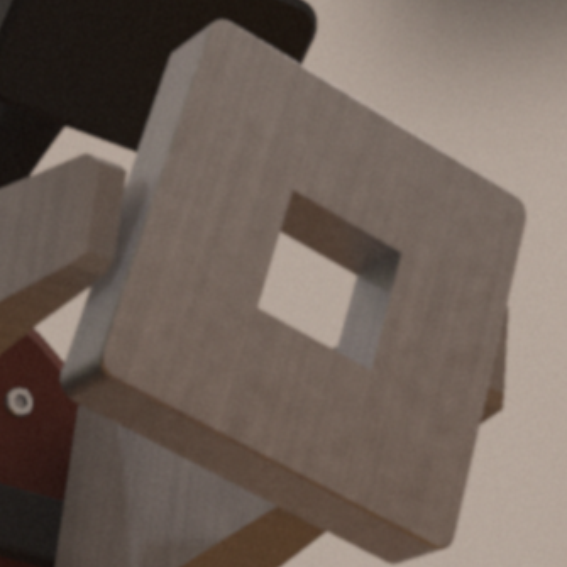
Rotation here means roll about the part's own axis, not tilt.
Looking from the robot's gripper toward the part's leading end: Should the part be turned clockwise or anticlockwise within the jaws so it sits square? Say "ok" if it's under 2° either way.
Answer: Clockwise
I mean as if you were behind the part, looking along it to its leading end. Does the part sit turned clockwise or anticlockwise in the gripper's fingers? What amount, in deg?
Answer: Anticlockwise, 10°
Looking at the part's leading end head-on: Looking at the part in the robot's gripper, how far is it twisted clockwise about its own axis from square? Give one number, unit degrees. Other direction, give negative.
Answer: +10
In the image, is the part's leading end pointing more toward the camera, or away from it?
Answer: Toward
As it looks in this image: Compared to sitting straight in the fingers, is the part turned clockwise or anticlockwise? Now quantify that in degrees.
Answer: Clockwise, 10°
